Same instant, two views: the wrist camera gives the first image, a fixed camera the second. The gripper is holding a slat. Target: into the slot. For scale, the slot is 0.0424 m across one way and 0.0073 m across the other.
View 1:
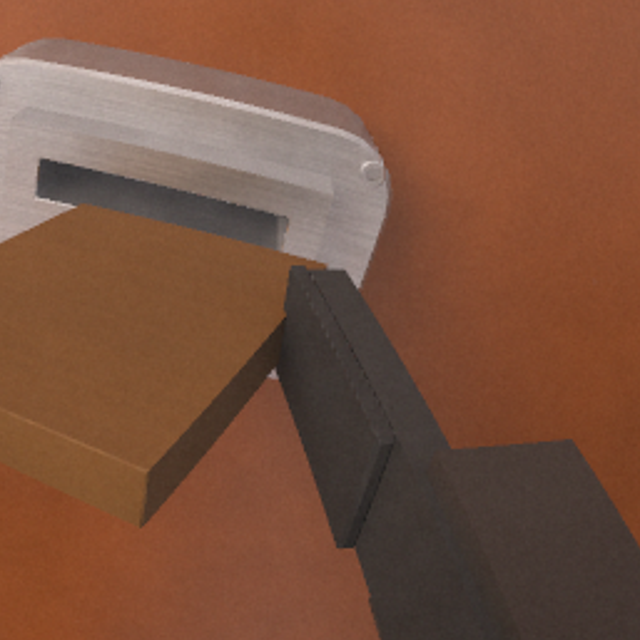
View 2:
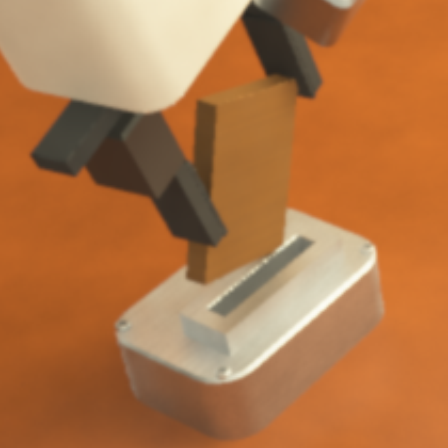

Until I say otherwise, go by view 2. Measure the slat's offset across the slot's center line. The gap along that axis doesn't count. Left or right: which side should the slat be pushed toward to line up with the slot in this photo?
right

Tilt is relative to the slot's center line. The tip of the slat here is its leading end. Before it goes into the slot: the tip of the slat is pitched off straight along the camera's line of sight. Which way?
Toward the lens

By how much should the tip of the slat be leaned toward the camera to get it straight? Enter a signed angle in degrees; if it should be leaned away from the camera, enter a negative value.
-14°

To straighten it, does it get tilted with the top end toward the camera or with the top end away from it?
Top toward

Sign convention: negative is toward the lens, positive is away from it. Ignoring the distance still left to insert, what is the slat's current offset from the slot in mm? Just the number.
-3.4

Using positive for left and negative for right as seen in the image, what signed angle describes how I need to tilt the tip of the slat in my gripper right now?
-15°

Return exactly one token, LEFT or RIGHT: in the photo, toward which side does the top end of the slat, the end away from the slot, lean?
RIGHT

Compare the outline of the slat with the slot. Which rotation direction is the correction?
Clockwise
